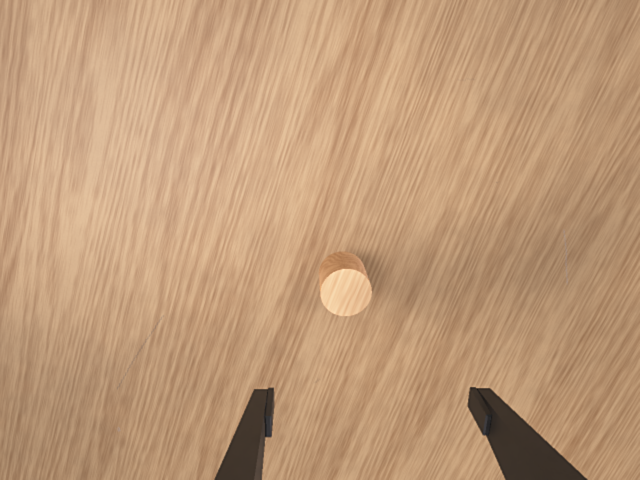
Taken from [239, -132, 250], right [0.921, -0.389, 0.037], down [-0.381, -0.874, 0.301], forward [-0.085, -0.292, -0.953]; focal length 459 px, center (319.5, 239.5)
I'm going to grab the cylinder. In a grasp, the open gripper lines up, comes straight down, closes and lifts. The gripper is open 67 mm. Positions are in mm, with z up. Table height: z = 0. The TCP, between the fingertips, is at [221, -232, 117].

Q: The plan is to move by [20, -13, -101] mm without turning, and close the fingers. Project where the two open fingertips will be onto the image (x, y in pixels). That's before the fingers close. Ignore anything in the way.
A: [327, 287] and [446, 288]

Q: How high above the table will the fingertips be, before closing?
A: 16 mm

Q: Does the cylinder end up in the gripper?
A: No

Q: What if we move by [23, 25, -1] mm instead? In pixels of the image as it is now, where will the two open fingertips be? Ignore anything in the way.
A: [307, 308] and [510, 309]

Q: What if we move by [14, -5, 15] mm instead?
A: [319, 424] and [531, 423]

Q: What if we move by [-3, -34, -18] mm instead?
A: [306, 436] and [471, 434]
